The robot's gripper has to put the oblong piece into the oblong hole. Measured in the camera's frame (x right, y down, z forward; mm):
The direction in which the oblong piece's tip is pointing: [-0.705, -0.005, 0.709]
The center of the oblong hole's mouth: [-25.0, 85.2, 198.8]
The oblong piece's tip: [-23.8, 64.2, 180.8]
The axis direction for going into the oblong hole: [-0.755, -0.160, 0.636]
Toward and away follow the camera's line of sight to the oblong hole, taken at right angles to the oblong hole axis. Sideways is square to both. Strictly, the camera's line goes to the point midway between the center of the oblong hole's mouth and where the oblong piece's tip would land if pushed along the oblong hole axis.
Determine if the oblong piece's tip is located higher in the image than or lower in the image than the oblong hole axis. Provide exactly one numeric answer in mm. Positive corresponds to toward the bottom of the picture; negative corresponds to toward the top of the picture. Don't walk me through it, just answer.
-10.4

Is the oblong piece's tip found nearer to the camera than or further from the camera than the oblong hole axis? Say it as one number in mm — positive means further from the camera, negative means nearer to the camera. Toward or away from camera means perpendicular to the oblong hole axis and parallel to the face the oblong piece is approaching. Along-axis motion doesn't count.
-24.0

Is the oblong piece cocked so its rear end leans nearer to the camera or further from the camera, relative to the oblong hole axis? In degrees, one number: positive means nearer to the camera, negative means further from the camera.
+9

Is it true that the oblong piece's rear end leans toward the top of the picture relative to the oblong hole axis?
Yes
